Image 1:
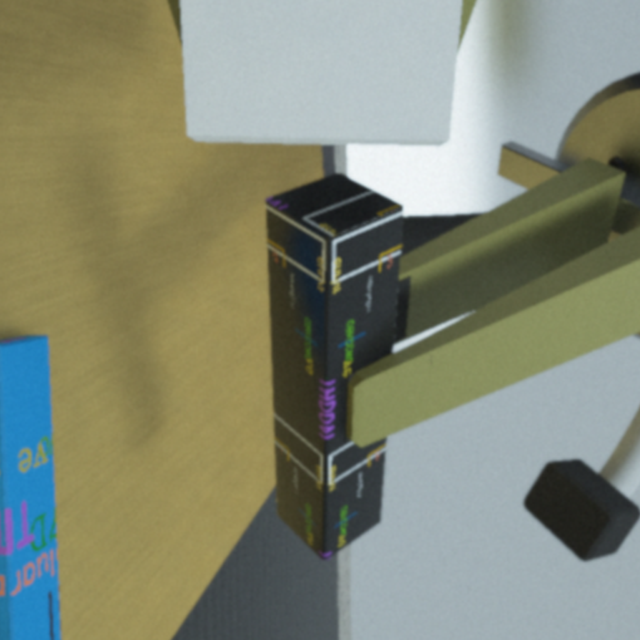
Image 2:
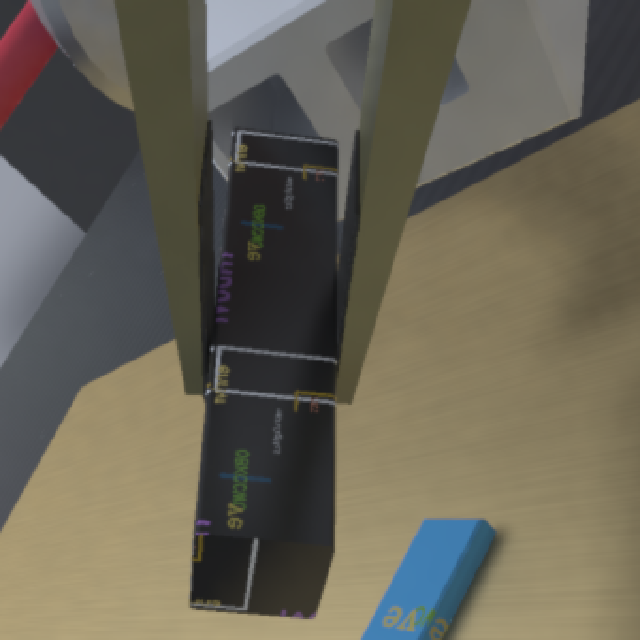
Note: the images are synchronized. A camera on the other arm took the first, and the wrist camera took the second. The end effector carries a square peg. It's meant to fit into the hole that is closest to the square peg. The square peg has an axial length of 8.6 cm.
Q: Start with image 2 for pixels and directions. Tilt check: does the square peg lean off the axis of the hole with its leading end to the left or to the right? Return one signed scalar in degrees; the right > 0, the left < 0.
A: -6.2

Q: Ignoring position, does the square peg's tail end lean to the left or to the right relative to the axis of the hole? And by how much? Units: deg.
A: 6.2 degrees right

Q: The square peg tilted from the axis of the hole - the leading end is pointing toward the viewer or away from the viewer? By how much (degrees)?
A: 7.6 degrees away

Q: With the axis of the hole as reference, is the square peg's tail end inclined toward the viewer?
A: yes

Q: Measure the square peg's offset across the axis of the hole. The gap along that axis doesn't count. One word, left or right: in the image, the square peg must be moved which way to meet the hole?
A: left

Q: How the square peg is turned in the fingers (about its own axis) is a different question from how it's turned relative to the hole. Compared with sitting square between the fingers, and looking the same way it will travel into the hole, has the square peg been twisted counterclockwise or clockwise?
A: clockwise

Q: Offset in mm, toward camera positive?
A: 4.4 mm

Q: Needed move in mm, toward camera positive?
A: -4.4 mm
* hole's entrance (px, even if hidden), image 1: (338, 127)
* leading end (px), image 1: (334, 202)
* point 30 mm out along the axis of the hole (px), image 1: (333, 290)
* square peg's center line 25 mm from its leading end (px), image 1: (332, 313)
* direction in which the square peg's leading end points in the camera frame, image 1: [0.01, -0.82, -0.57]
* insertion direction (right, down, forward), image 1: [0.02, -0.91, -0.42]
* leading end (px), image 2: (279, 183)
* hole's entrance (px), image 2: (266, 138)
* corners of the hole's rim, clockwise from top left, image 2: (197, 118), (278, 71), (333, 157), (254, 196)
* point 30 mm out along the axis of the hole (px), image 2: (236, 256)
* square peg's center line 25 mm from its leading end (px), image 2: (274, 278)
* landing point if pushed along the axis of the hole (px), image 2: (293, 125)
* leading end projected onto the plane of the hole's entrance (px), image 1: (336, 119)

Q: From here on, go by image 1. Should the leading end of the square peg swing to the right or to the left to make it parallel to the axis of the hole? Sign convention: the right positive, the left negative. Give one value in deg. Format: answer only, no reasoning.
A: 0.5

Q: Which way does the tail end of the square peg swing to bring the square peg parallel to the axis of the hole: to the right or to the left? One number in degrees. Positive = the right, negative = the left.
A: -0.5
